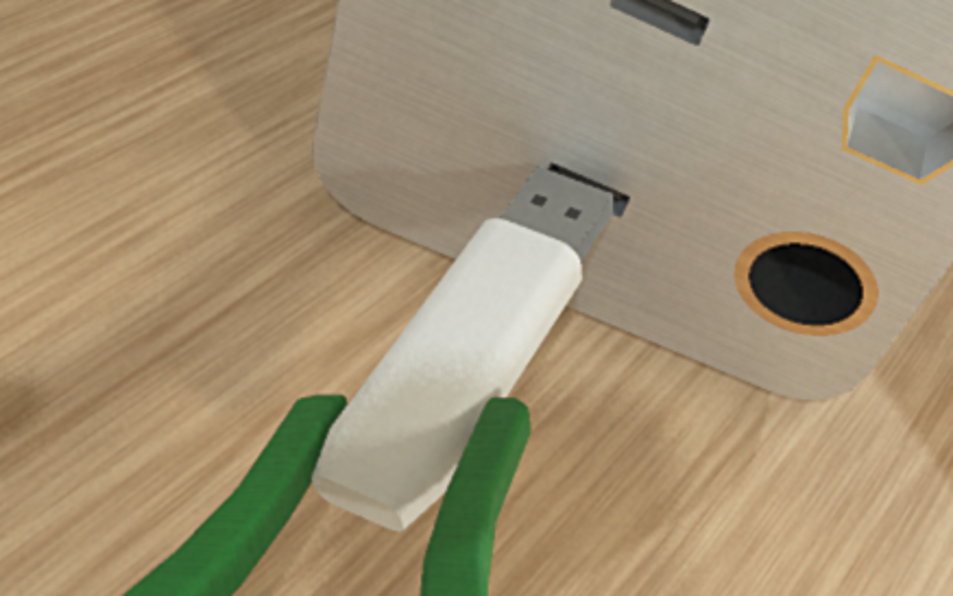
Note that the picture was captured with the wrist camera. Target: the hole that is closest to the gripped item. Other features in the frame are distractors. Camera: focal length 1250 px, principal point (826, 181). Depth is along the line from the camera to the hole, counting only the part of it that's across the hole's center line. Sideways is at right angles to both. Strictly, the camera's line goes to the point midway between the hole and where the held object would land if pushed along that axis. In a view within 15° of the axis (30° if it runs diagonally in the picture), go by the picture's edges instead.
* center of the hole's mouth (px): (586, 190)
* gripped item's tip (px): (576, 189)
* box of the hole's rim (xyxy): [541, 161, 631, 218]
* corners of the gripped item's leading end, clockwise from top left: (537, 164), (613, 193), (614, 213), (539, 185)
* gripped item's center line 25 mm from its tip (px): (484, 321)
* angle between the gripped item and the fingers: 27°
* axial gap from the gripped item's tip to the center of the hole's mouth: 1 mm
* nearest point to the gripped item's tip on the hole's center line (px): (583, 196)
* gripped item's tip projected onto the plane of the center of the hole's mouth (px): (579, 183)
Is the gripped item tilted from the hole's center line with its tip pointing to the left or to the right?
right
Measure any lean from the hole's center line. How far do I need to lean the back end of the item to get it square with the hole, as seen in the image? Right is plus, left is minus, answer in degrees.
7°
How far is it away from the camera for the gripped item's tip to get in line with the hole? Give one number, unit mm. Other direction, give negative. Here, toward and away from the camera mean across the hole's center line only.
1
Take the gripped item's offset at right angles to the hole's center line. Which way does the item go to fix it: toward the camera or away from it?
Away from the camera, 1 mm.
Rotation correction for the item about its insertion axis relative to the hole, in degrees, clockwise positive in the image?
+15
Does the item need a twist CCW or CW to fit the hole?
It needs a 15° twist CW.
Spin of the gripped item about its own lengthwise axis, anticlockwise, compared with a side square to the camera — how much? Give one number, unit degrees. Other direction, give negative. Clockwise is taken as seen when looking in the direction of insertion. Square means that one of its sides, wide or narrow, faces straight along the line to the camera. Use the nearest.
23
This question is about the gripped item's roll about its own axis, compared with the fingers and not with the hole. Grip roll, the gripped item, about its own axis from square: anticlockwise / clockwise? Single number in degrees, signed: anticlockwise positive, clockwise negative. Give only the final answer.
-8
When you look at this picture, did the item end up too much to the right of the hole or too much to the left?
left
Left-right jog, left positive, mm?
-1 mm
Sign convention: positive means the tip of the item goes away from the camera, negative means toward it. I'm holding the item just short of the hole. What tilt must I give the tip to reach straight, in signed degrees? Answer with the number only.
10
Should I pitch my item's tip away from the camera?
Yes.
